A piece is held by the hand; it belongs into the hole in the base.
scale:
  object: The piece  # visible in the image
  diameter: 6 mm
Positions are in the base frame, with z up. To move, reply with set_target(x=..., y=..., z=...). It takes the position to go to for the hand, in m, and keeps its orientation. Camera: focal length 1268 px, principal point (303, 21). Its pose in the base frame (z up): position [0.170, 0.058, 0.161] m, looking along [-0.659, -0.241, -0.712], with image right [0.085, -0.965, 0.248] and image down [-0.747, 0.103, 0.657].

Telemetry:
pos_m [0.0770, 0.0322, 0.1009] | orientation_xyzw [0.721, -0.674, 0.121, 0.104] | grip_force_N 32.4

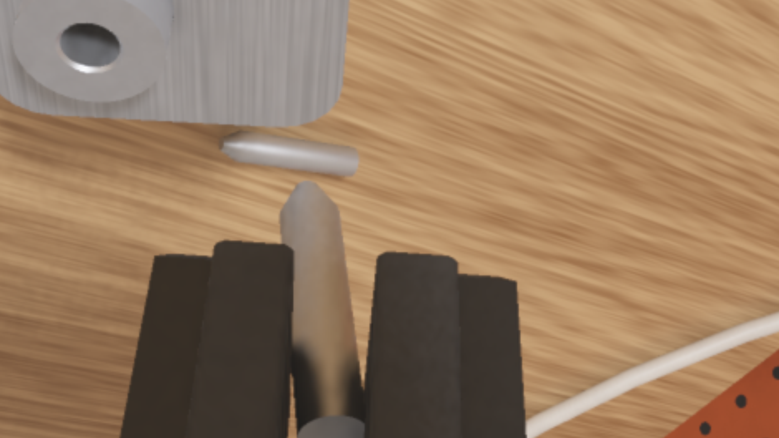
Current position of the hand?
[0.0770, 0.0322, 0.1009]
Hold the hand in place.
set_target(x=0.0770, y=0.0322, z=0.1009)
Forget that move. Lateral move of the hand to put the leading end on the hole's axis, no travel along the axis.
set_target(x=0.0739, y=0.0565, z=0.0936)
